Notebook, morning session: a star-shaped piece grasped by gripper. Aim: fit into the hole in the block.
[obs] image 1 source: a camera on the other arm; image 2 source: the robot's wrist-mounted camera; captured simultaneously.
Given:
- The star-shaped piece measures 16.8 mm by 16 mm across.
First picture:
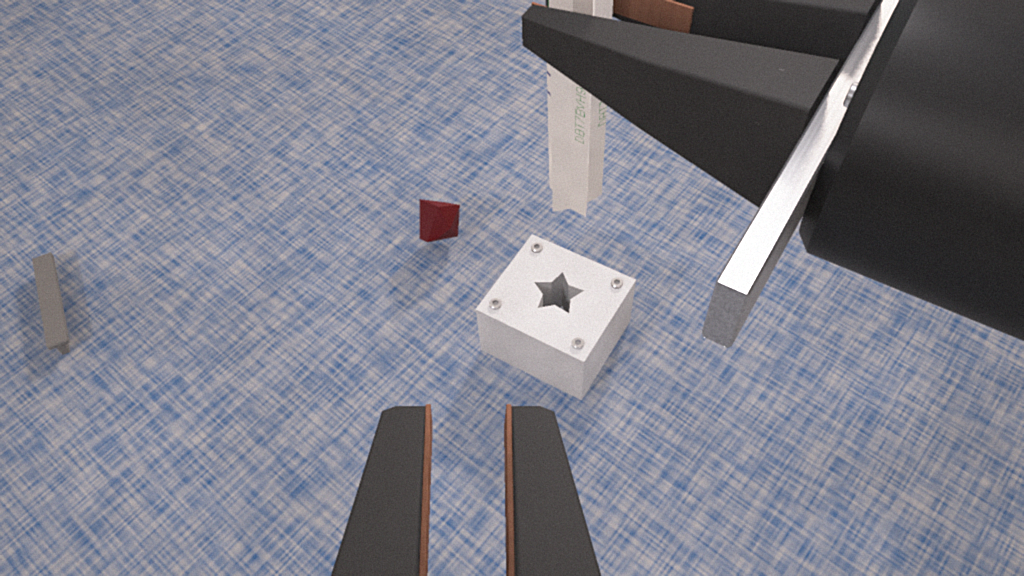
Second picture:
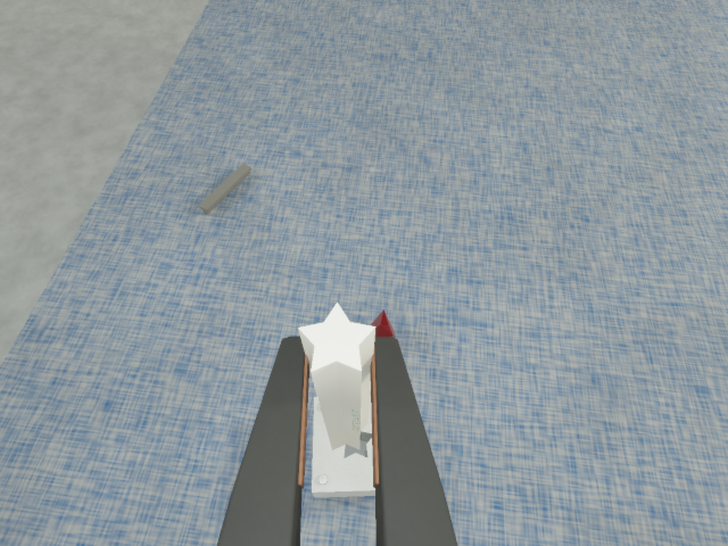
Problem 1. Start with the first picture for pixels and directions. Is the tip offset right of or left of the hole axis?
right

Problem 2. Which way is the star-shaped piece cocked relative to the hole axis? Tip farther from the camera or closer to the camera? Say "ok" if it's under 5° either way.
ok

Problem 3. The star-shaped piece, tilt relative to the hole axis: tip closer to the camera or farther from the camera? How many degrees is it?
farther, 1°

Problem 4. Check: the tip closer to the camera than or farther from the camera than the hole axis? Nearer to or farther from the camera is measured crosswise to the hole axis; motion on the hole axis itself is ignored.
closer

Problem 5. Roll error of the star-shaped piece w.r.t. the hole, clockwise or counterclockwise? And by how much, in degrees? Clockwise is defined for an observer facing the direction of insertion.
clockwise, 1°

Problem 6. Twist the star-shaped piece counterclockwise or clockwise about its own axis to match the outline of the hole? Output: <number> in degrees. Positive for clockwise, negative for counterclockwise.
-1

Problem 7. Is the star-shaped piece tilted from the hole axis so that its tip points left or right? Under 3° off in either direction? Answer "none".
none

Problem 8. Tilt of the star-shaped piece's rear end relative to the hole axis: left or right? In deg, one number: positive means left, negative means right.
1
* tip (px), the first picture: (573, 197)
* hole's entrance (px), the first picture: (557, 293)
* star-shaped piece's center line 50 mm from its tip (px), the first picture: (575, 72)
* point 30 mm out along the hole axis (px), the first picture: (558, 243)
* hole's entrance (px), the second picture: (355, 441)
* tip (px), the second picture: (346, 430)
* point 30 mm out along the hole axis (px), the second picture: (357, 428)
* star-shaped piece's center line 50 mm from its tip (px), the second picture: (342, 392)
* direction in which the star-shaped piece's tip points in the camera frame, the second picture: [-0.01, 0.52, 0.85]
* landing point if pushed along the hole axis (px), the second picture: (345, 458)
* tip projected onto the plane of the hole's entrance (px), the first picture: (569, 311)

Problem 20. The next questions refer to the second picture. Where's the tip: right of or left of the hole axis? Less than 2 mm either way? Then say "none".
left

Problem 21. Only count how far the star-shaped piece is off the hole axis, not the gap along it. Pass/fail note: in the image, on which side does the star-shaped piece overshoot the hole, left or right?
Left
